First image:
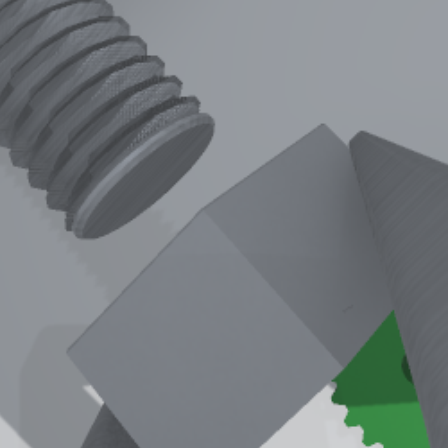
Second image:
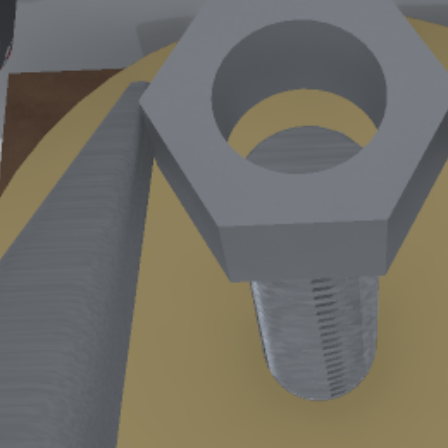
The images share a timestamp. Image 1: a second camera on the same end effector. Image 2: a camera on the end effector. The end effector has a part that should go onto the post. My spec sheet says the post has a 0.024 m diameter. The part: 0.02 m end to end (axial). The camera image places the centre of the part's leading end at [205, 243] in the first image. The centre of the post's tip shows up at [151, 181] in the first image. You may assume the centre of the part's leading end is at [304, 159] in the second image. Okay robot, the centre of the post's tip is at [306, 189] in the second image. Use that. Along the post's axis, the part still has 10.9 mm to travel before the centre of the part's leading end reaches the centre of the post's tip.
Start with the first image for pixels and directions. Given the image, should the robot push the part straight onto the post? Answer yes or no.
Yes. It's lined up and straight, so push it straight on.
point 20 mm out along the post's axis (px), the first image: [253, 298]
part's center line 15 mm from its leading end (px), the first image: [285, 334]
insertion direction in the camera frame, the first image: [-0.68, -0.69, 0.23]
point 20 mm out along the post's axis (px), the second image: [301, 131]
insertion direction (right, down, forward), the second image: [0.01, 0.50, 0.86]
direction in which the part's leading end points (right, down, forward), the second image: [0.01, 0.51, 0.86]
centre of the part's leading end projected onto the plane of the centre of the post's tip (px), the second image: [306, 189]
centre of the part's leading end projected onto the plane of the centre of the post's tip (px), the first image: [151, 181]
